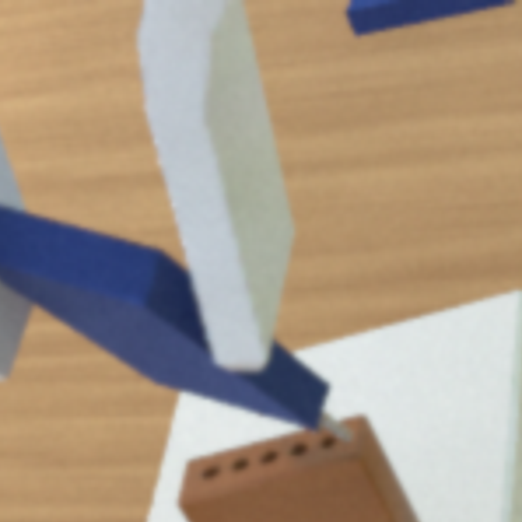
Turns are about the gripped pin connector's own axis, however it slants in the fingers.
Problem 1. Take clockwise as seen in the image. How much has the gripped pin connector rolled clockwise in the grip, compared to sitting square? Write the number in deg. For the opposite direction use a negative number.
21
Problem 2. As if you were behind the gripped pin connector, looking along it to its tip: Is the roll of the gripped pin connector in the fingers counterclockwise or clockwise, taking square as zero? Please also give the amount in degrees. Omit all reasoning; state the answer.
21 degrees clockwise
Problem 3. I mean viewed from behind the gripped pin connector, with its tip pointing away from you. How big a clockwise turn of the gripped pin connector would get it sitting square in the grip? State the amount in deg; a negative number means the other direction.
-21
